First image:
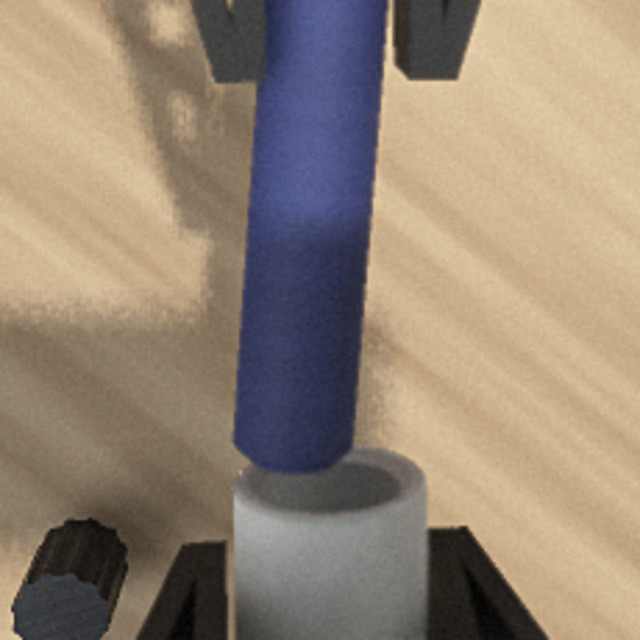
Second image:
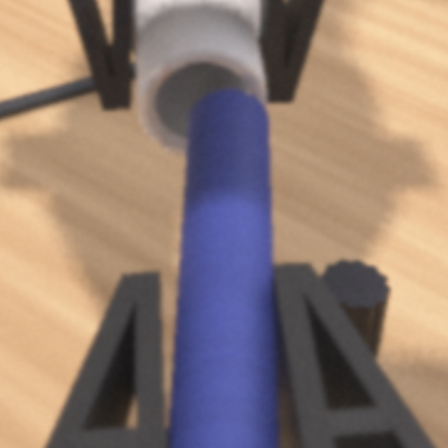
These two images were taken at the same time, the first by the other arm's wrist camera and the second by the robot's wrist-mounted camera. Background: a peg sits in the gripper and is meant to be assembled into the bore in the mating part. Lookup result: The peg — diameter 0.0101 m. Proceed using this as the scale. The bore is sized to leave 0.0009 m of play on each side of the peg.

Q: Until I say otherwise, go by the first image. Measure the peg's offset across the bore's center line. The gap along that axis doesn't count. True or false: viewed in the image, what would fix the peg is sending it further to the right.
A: True
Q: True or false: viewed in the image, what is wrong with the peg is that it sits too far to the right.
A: False
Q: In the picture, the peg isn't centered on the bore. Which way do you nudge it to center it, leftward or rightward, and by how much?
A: Rightward, 3 mm
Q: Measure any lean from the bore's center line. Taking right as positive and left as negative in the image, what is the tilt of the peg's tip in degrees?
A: -5°
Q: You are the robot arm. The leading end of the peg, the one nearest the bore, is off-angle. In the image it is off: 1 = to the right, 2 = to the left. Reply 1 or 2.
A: 2
